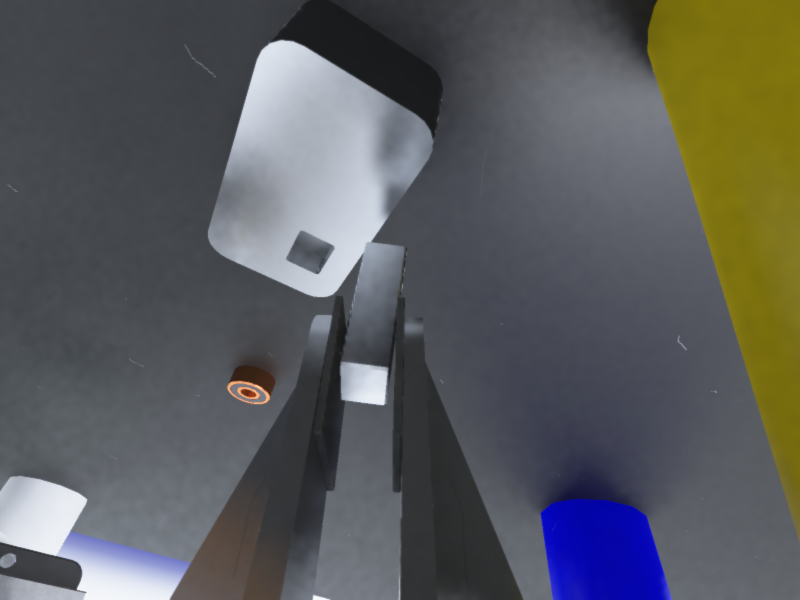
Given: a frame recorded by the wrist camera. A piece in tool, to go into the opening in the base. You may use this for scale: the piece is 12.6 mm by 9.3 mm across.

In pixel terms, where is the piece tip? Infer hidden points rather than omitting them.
(385, 263)

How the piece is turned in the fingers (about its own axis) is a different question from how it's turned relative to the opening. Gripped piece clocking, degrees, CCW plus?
-3.8°

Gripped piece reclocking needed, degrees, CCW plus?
+3.8°

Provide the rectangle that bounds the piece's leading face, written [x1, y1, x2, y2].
[366, 242, 405, 283]

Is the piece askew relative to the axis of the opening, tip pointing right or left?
Left

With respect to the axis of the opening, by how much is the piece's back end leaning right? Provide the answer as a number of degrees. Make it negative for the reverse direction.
2.2

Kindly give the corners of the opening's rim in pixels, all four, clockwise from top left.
(300, 229), (335, 246), (318, 275), (285, 259)

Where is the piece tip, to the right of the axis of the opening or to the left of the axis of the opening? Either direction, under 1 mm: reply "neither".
Right

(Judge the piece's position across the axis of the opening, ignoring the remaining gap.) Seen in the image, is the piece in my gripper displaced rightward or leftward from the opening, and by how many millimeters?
Rightward, 18.5 mm

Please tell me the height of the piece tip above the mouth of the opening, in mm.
11.0

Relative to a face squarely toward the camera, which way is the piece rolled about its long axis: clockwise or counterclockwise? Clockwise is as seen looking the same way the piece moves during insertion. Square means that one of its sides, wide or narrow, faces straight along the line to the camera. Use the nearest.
Counterclockwise

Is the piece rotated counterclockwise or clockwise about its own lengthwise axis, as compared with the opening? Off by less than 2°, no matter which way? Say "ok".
Counterclockwise

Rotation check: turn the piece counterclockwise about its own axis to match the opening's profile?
No

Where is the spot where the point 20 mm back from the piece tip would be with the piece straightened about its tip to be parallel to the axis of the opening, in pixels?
(368, 330)

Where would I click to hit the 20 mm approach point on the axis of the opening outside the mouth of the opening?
(287, 309)

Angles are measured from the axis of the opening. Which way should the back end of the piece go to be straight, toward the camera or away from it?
Away from the camera, by 2.5°.

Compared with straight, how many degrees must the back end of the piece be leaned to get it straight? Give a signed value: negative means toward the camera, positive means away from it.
+2.5°

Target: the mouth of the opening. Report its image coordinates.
(309, 253)

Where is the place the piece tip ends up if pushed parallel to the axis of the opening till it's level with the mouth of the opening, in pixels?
(392, 232)

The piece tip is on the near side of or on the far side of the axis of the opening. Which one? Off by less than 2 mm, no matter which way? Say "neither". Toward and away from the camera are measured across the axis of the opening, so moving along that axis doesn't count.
Near side

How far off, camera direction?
16.6 mm too close to the camera.

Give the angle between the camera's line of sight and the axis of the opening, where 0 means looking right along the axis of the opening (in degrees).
46.8

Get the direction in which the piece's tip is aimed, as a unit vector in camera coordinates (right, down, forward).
[0.10, -0.73, 0.68]
